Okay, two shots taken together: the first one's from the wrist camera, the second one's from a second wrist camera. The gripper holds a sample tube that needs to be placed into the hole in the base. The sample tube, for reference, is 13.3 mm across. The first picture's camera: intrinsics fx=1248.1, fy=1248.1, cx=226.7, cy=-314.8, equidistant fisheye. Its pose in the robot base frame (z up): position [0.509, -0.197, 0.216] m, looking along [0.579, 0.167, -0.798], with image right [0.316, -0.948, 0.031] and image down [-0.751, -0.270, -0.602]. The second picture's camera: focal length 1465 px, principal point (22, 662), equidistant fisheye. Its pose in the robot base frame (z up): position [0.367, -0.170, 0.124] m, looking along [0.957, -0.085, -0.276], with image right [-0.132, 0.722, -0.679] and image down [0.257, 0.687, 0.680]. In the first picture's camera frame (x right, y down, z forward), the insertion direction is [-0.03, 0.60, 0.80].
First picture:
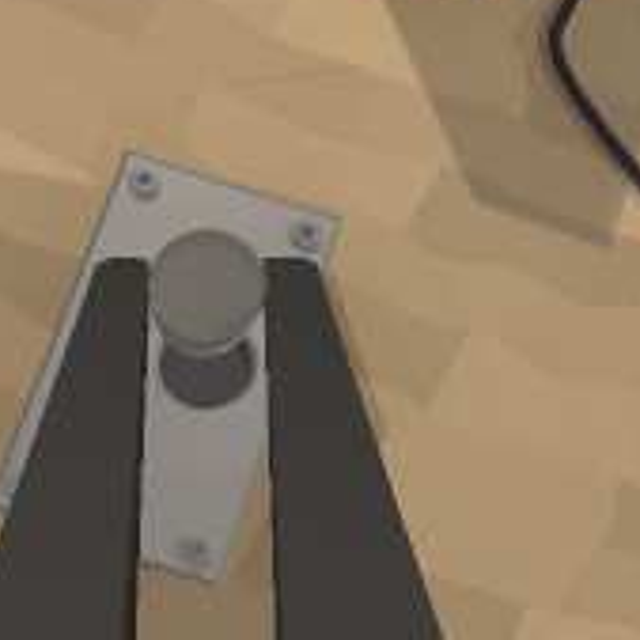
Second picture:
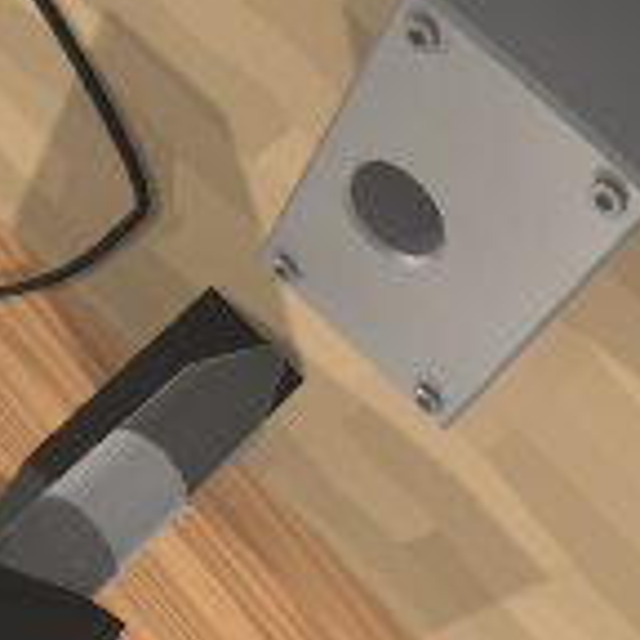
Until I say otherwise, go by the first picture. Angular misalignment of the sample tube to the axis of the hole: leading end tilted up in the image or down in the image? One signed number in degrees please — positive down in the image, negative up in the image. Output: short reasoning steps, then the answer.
Leading end at (200, 321)
50 mm back along its center line: (206, 288)
If it were straight, that would be at (205, 263)
The difference has a component of 24.2 px down in the image
At about 8.28 px/mm, that's 24.2 / 8.28 = 2.9 mm
Its back end leans asin(2.9 / 50) = 3° that way, so its leading end points up in the image
Final answer: -3

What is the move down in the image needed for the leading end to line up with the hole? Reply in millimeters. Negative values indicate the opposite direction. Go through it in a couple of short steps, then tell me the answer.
Leading end at (200, 321), hole at (205, 364)
Gap along the axis ≈ 29.2 mm
Pushed straight in, it lands at (198, 343)
Its miss has a component of 21.0 px up in the image
Scale that way ≈ 5.47 px/mm
Offset = 21.0 / 5.47 = 3.8 mm
Final answer: +3.8

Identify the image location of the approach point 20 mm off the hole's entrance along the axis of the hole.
(207, 351)

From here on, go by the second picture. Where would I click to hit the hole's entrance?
(392, 213)

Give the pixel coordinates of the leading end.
(275, 354)

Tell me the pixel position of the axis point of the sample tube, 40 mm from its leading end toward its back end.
(75, 538)

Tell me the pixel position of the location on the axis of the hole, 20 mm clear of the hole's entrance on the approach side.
(309, 292)

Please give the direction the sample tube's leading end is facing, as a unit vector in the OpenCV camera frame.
[0.69, -0.65, 0.33]

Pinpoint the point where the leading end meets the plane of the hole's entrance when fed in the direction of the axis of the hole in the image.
(396, 235)
